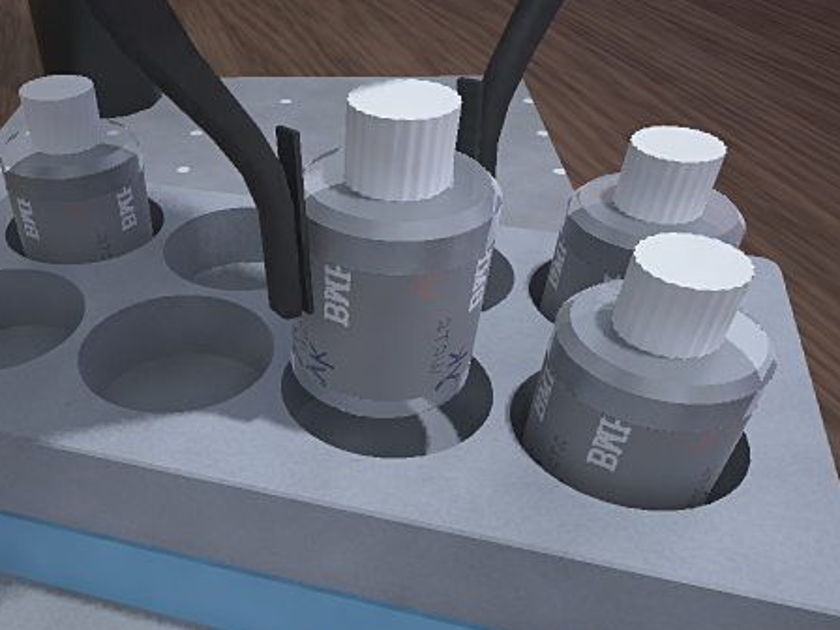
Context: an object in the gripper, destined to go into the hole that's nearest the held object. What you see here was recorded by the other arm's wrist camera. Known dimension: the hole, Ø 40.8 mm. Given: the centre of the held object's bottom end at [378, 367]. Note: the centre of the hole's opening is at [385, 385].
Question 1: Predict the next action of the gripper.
It's lined up and straight, so slide it straight in.
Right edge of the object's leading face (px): [456, 373]
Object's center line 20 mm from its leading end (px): [387, 276]
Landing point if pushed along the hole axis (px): [377, 379]
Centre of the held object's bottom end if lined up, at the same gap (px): [386, 373]
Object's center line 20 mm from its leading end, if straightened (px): [386, 276]
